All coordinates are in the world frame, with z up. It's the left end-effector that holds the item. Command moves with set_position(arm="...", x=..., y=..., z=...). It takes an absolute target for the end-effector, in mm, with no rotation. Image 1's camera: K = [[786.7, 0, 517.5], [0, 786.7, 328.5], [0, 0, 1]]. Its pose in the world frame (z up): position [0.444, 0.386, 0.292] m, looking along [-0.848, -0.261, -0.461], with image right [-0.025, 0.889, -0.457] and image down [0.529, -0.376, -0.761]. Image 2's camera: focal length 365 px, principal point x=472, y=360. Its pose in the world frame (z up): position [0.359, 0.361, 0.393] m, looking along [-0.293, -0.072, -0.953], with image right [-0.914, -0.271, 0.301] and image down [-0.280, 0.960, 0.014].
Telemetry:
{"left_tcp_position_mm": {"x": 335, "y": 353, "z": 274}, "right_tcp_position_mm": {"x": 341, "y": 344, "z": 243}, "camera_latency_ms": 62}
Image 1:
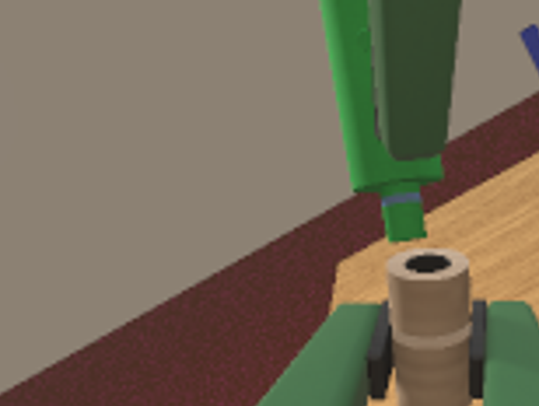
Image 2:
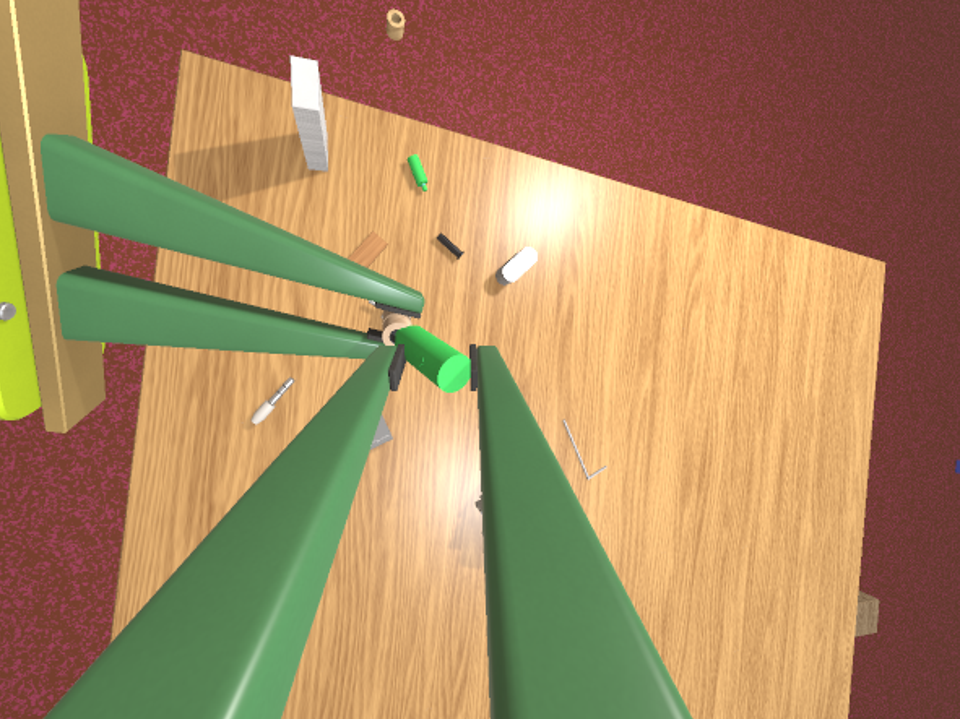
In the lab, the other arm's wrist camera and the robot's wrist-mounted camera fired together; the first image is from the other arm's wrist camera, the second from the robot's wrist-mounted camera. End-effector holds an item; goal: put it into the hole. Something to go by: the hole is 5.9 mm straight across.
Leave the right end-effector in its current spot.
set_position(arm="right", x=341, y=344, z=243)
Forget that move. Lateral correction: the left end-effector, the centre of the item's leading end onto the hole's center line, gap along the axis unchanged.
set_position(arm="left", x=335, y=355, z=273)
